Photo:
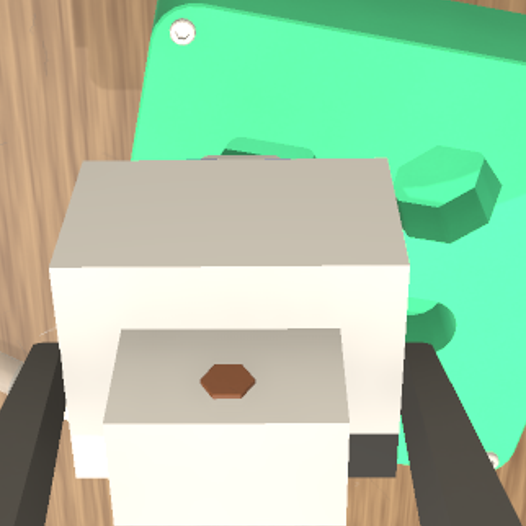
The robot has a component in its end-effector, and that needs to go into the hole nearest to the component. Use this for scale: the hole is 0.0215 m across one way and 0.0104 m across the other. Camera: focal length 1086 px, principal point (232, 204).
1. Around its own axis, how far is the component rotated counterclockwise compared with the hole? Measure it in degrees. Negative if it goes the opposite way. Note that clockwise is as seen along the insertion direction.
12

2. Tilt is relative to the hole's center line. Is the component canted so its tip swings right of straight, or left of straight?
Right

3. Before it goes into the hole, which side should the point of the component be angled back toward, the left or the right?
It should be angled back toward the left.

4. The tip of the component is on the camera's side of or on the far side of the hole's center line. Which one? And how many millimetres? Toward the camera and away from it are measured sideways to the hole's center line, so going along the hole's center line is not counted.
6 mm to the camera's side

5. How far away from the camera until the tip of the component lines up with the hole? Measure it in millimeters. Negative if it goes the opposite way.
6
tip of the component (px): (240, 174)
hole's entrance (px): (268, 166)
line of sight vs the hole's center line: 28 deg
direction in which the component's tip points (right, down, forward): [0.03, -0.50, 0.87]
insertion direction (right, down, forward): [0.00, -0.50, 0.87]
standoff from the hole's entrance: 15 mm
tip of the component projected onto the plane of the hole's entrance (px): (240, 137)
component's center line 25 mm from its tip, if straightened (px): (241, 248)
